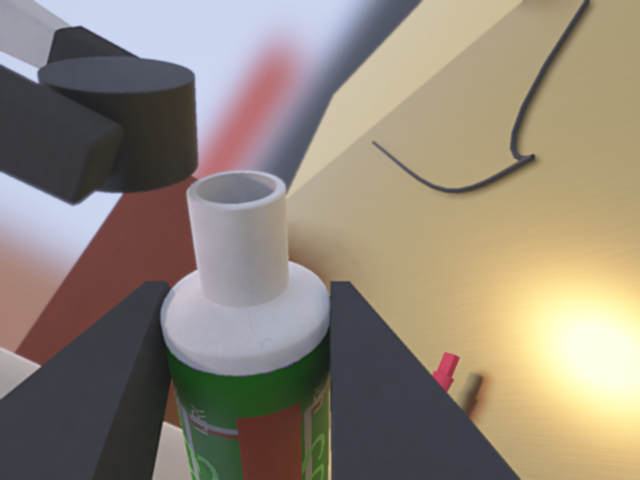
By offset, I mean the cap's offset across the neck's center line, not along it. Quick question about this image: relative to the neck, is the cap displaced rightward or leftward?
It's displaced leftward.

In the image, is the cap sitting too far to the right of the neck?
No

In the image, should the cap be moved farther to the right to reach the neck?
Yes

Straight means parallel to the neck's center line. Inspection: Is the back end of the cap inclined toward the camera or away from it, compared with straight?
The back end is inclined 4° toward the camera.

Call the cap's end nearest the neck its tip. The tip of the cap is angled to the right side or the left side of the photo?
It is angled to the left side.

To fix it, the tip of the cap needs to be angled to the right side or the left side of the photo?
It needs to be angled to the right side.
